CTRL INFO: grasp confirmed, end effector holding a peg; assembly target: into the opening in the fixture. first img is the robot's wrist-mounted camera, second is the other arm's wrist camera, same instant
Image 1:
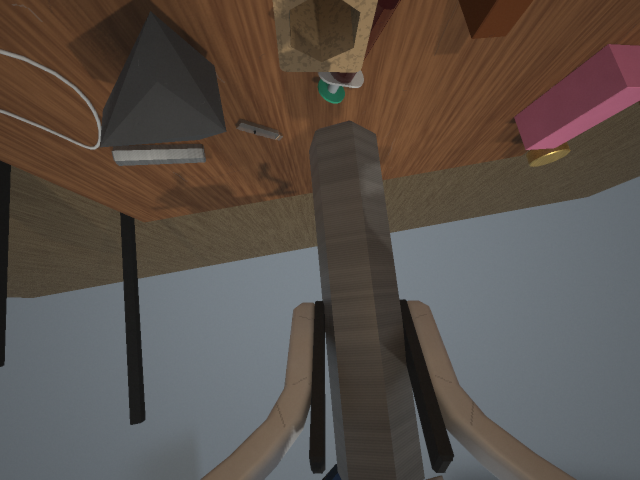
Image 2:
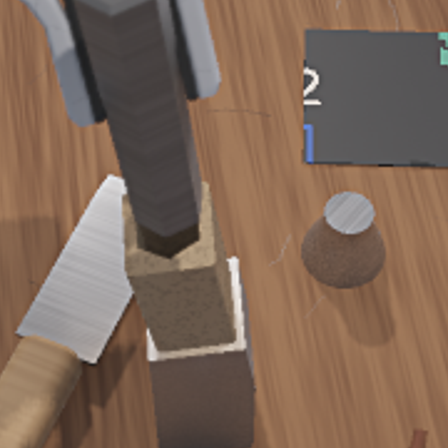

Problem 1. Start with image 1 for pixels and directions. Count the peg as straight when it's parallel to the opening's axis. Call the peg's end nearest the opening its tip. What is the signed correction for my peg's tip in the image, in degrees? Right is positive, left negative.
3°
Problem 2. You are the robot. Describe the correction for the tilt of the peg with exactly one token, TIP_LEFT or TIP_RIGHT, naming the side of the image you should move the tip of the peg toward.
TIP_RIGHT
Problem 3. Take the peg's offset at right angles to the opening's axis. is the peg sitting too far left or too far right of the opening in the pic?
too far right
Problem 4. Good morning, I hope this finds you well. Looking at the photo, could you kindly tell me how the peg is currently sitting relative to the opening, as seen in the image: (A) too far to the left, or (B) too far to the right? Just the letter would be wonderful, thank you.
B
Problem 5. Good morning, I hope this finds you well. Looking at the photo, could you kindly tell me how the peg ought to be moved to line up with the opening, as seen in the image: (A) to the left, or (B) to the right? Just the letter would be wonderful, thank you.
A
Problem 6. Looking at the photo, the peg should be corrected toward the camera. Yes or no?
Yes
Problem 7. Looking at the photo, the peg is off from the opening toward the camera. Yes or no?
No
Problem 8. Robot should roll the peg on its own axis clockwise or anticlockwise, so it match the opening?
anticlockwise
